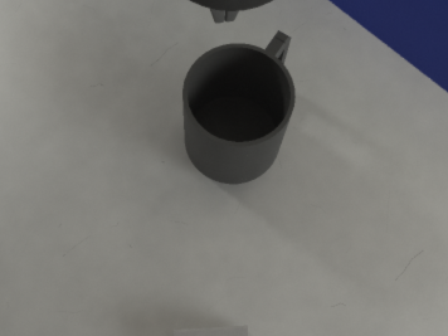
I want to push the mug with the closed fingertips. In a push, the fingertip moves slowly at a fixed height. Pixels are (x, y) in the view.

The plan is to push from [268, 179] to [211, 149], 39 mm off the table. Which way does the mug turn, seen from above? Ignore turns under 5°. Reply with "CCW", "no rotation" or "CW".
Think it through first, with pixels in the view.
In the view, it goes mostly left.
The center of mass is at [238, 115].
The push's line passes below the center of mass.
Pushing left, below the center of mass, turns it clockwise.
Answer: CW
